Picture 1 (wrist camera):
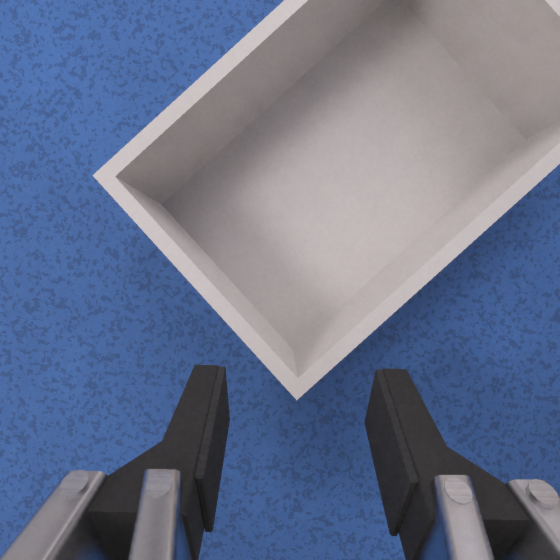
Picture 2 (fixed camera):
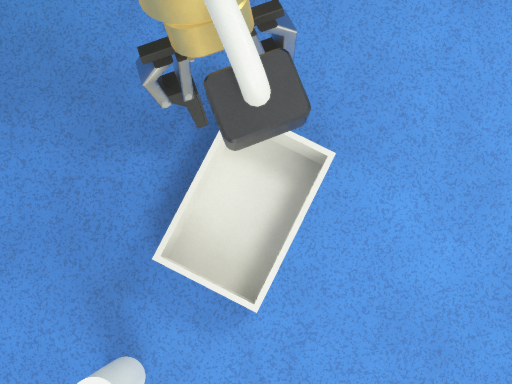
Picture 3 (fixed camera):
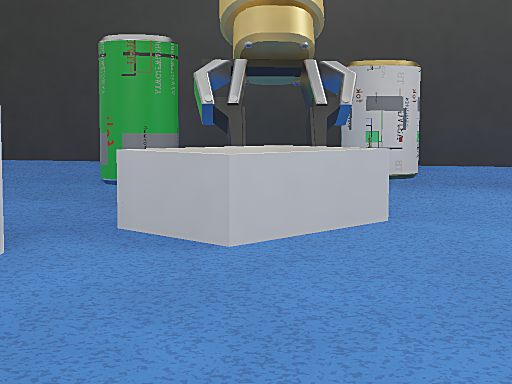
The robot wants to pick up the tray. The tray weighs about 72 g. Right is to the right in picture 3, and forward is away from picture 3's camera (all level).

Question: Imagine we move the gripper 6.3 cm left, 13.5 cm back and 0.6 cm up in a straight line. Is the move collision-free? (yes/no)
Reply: no
